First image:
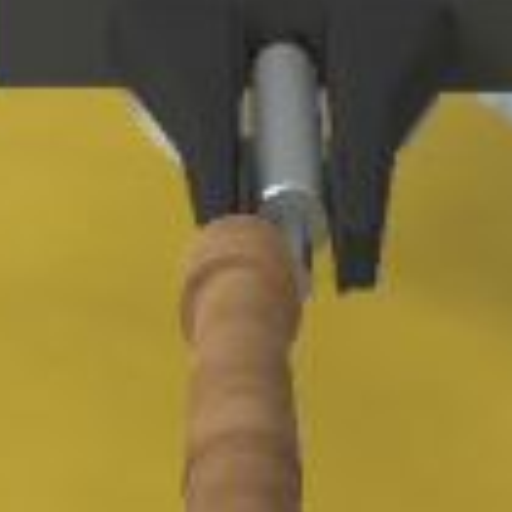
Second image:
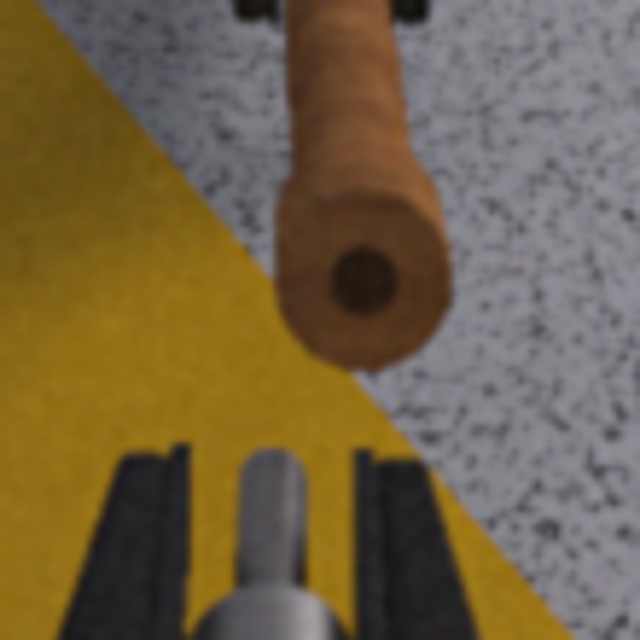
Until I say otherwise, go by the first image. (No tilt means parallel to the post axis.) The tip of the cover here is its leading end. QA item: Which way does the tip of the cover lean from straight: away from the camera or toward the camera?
The tip leans 3.3° toward the camera.
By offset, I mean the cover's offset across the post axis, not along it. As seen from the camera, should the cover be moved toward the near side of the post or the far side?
far
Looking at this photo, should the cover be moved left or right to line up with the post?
It should be moved right.
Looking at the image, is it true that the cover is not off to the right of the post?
Yes
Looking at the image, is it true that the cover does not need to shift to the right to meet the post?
No
